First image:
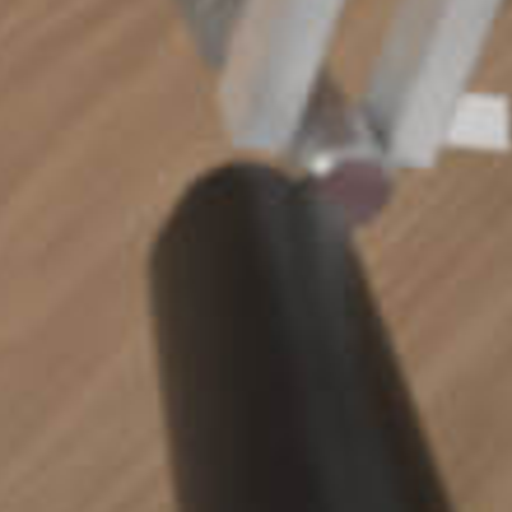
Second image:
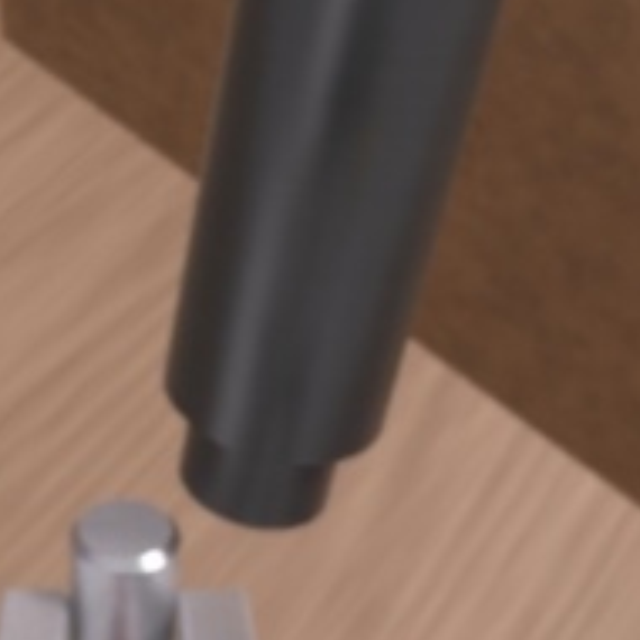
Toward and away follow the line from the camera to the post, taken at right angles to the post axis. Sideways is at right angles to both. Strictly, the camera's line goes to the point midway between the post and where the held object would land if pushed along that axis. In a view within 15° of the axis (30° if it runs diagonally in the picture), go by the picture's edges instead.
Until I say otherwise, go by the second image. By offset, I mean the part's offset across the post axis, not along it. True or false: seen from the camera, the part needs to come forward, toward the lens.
True

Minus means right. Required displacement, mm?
12 mm

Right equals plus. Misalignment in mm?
12 mm

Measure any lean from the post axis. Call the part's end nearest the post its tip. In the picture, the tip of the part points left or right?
left

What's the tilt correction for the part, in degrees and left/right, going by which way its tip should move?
7° right

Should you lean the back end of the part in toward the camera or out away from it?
away

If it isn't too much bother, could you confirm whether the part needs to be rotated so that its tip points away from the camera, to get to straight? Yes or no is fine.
No

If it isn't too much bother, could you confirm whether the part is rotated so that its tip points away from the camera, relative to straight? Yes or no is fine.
Yes
